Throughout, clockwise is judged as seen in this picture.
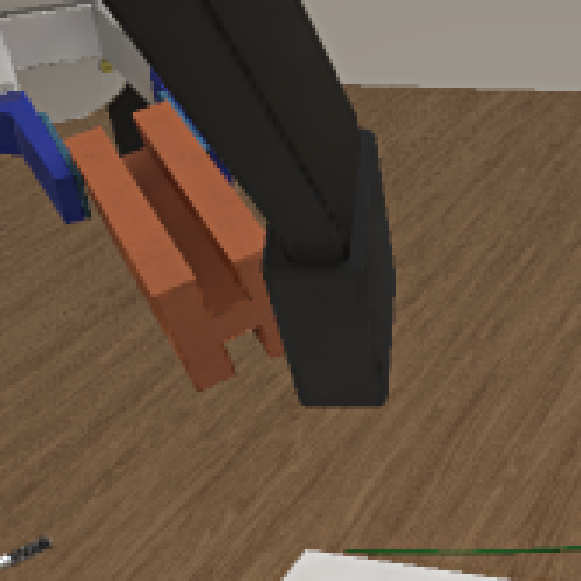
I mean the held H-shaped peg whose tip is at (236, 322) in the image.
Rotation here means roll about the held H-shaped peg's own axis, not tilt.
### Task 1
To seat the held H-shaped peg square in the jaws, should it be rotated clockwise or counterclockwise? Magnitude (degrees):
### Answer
clockwise, 11°
